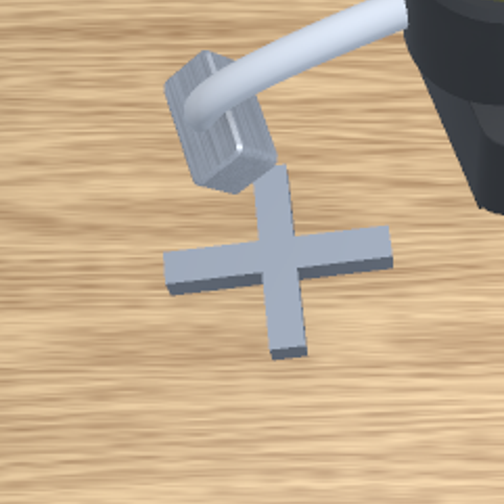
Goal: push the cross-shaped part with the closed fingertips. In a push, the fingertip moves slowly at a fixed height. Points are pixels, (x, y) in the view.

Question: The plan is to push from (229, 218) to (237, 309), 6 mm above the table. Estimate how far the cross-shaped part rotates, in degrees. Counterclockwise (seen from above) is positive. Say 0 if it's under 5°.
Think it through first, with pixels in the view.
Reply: In the view, it goes mostly down.
The center of mass is at (279, 260).
The push's line passes left of the center of mass.
Pushing down, left of the center of mass, turns it counterclockwise.
Answer: 38
